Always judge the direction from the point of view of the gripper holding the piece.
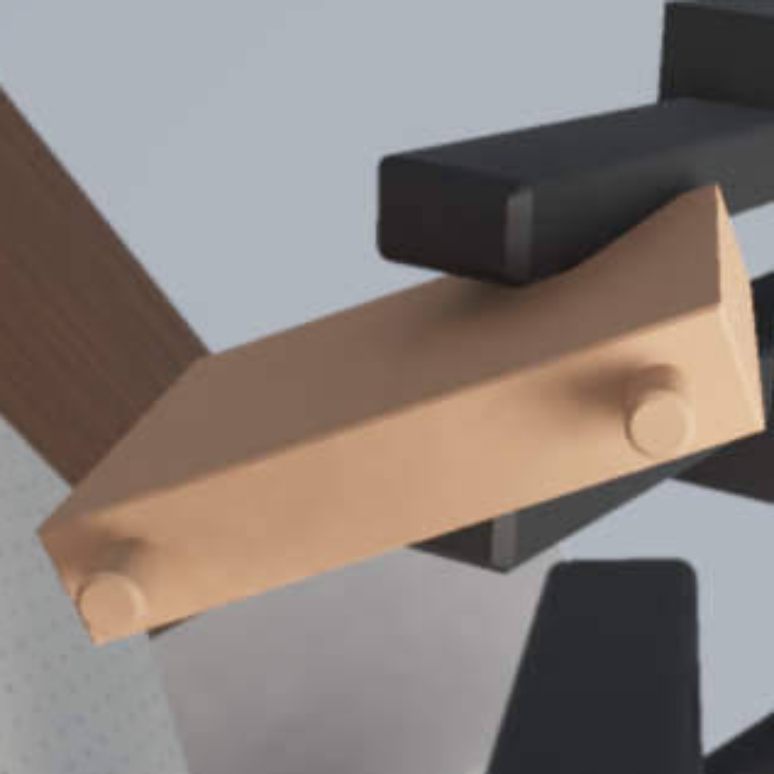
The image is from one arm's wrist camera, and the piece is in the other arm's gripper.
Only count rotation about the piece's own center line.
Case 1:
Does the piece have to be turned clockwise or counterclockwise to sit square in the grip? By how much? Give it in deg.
24° counterclockwise

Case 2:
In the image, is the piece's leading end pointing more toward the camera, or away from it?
toward
